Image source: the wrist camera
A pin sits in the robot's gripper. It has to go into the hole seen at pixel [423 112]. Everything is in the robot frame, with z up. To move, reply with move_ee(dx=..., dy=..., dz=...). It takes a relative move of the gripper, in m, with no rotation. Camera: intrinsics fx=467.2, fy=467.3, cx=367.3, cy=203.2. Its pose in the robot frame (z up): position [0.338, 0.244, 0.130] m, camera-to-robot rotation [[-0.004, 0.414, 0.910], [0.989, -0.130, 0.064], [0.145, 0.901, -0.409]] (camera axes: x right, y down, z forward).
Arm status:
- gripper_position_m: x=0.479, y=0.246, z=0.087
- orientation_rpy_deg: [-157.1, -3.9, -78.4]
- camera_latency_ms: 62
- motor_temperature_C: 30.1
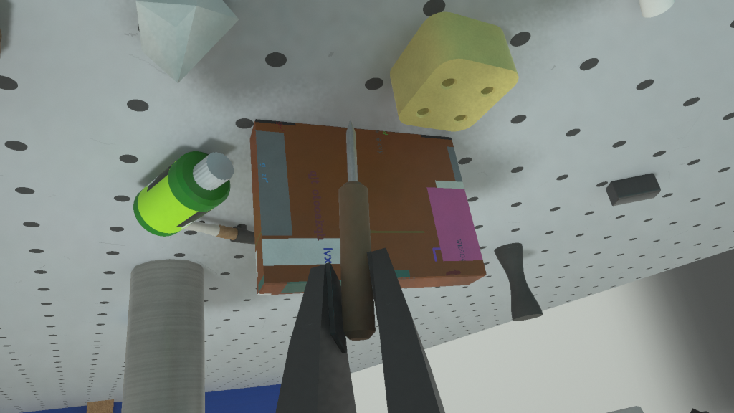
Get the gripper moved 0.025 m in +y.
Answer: move_ee(dx=0.000, dy=0.025, dz=0.000)

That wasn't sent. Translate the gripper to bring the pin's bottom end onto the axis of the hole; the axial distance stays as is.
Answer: move_ee(dx=0.018, dy=0.031, dz=0.000)

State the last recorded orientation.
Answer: [-157.1, -3.9, -78.4]
